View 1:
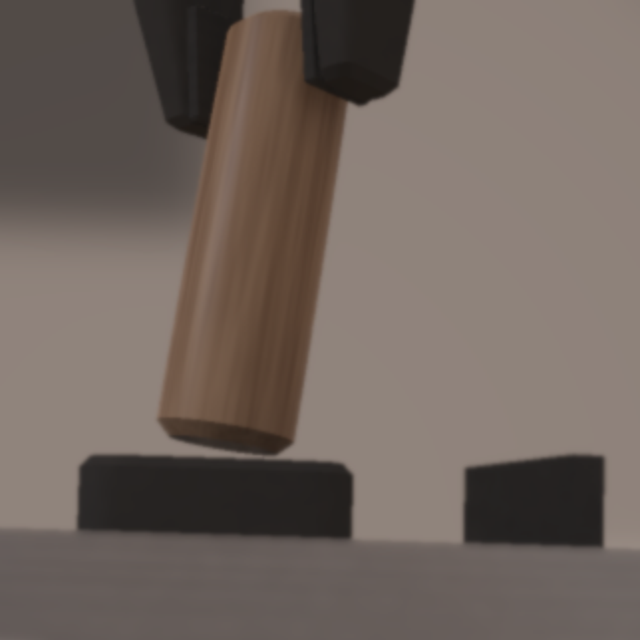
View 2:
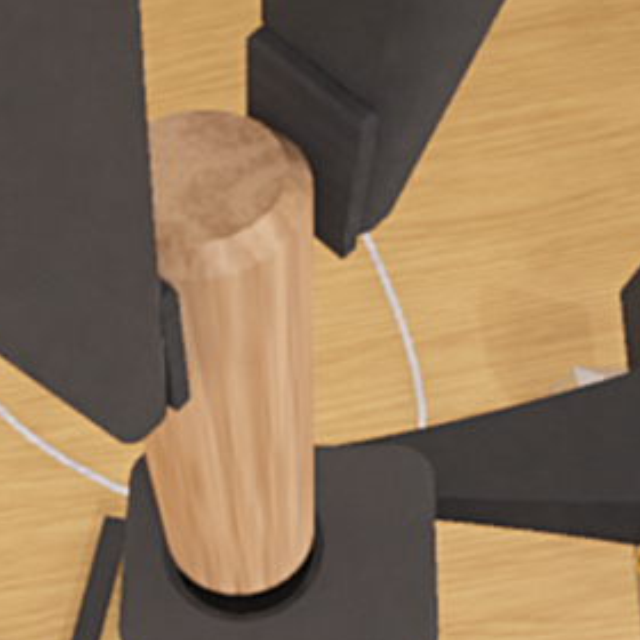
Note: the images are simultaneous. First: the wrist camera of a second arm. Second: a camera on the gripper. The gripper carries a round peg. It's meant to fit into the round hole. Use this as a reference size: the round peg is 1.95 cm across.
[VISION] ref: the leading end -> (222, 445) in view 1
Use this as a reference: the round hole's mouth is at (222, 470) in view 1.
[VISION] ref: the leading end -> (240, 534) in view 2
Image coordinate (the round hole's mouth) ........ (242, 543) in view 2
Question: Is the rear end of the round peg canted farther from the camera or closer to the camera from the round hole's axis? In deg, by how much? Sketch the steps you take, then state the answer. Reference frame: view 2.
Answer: If it were straight, the round peg would be seen about 21° from end-on
It's seen about 28° from end-on
Its rear end leans 28 - 21 = 7° farther from the camera, so its leading end points closer to the camera
Final answer: farther, 7°
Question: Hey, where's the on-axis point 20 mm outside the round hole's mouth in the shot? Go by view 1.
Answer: (226, 327)
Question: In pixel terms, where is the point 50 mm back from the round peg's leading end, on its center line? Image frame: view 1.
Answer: (279, 114)
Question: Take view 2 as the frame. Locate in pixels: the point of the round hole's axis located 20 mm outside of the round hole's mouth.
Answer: (233, 486)
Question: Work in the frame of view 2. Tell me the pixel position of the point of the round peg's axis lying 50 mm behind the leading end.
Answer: (209, 285)
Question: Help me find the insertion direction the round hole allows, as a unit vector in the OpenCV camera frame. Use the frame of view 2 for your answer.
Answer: [0.09, 0.35, 0.93]
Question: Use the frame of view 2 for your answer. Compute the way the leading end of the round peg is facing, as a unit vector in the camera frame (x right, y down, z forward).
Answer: [0.09, 0.48, 0.88]
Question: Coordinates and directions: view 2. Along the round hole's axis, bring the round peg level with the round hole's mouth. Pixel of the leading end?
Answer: (242, 542)
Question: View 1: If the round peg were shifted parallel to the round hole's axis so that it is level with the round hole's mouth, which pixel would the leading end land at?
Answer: (222, 470)
